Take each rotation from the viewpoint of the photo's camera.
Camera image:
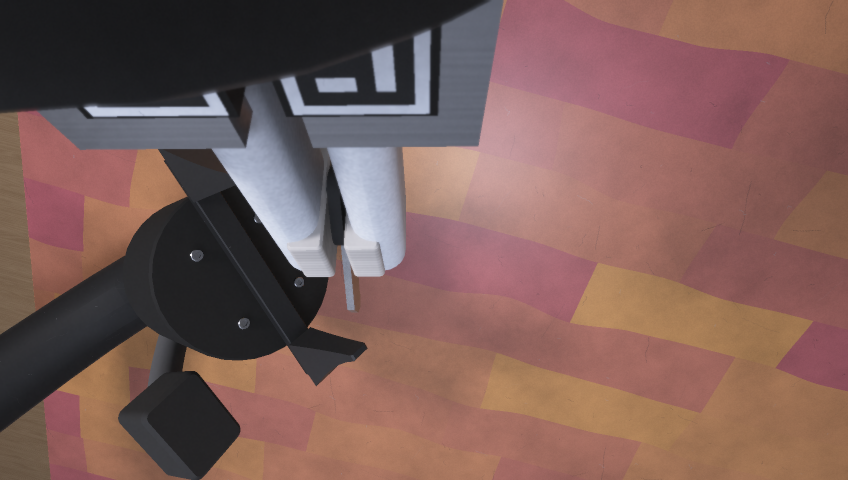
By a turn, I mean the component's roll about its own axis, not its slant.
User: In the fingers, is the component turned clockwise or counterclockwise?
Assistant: clockwise
